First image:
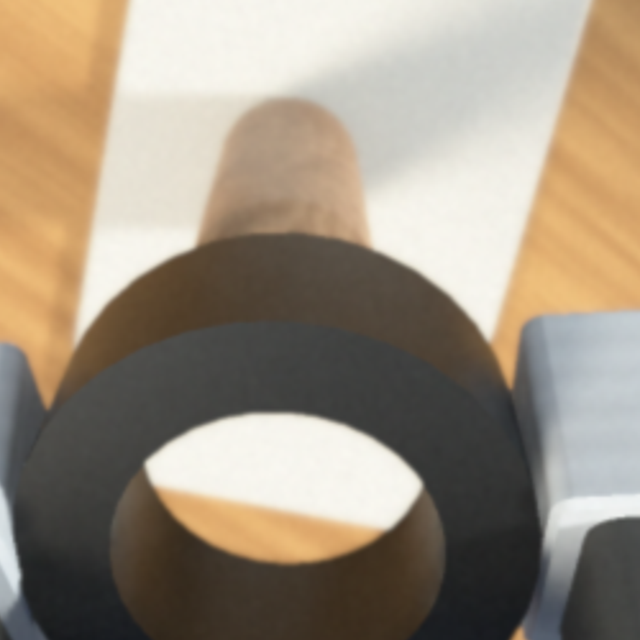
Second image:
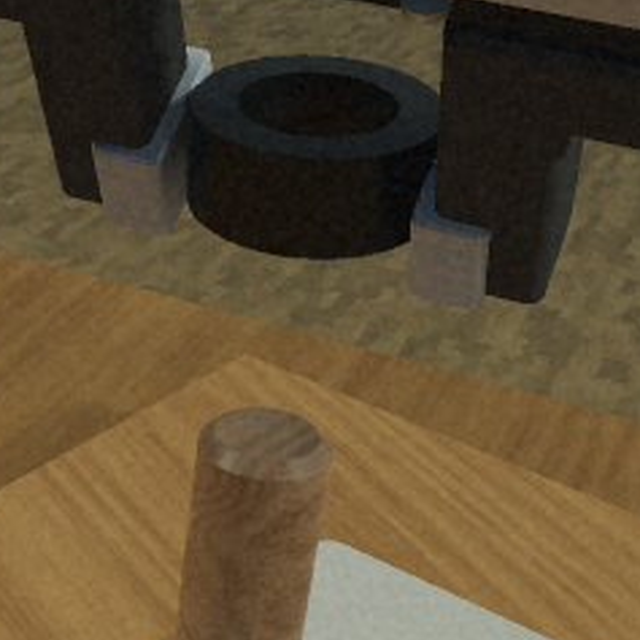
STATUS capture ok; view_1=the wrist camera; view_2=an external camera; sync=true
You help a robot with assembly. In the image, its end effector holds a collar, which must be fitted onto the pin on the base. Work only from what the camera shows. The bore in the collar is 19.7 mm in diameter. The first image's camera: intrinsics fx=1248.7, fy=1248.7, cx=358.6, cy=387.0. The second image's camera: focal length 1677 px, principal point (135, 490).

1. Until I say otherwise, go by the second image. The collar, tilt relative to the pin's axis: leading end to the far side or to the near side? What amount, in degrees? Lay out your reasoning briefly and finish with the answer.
Leading end at (309, 202)
10 mm back along its center line: (315, 127)
If it were straight, that would be at (320, 125)
The difference has a component of 2.4 px to the near side
At about 2.65 px/mm, that's 2.4 / 2.65 = 0.9 mm
Its back end leans asin(0.9 / 10) = 5° that way, so its leading end points to the far side
Answer: far side, 5 deg
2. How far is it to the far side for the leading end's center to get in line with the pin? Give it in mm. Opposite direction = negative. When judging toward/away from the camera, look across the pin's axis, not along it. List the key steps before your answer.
The second image: leading end at (309, 202), pin at (267, 433)
The first image: leading end at (287, 444), pin at (282, 302)
Let g be the gap along the axis, d the offset away from the second image's camera, and s the offset to the right in the second image
s ≈ 1.1 mm
In the second image it looks 29.3 mm out along the axis: 0.88 g + 0.48 d = 29.3
In the first image it looks 9.6 mm out along the axis: 0.32 g - 0.89 d - 0.33 s = 9.6
Solving: g = 32.9 mm, d = 0.6 mm
Answer: -0.6
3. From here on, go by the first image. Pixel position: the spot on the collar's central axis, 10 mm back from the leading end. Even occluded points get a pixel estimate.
(280, 529)
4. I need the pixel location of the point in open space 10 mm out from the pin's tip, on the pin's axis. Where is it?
(280, 339)
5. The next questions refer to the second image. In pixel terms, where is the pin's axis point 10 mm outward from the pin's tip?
(276, 367)
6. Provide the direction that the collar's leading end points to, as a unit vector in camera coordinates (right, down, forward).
[-0.01, 0.81, 0.59]
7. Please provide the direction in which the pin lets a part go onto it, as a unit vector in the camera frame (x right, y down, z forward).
[-0.08, 0.85, 0.52]
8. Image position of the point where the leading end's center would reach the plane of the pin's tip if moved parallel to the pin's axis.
(275, 431)
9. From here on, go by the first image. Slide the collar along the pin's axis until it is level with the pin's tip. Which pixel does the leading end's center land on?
(291, 292)
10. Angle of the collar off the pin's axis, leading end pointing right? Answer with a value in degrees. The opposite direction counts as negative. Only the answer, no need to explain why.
+1
